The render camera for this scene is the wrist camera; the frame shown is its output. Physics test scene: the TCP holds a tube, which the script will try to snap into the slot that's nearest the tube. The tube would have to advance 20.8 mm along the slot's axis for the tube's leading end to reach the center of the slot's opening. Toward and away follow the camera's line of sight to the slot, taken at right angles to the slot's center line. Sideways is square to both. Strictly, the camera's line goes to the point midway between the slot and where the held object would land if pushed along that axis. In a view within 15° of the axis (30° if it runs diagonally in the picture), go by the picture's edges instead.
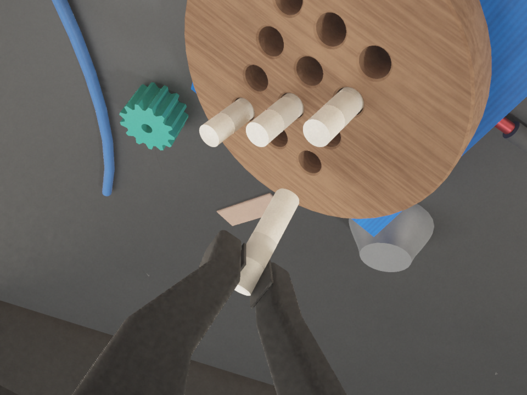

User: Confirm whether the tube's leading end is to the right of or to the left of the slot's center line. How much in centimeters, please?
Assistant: 0.3 cm right
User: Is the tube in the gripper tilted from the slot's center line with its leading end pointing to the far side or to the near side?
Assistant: Near side
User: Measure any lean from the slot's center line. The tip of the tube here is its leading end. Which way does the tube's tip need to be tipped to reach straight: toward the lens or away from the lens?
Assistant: Away from the lens, by 11.9°.
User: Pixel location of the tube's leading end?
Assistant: [288, 195]
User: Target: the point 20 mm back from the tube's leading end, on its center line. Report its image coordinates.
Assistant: [265, 237]
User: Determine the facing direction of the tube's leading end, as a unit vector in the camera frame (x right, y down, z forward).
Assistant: [0.45, -0.79, 0.42]
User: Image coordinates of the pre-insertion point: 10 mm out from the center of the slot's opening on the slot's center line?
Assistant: [296, 175]
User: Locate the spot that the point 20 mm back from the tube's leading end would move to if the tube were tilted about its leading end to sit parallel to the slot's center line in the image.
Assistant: [259, 226]
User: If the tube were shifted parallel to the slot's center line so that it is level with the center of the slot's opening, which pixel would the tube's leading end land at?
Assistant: [315, 167]
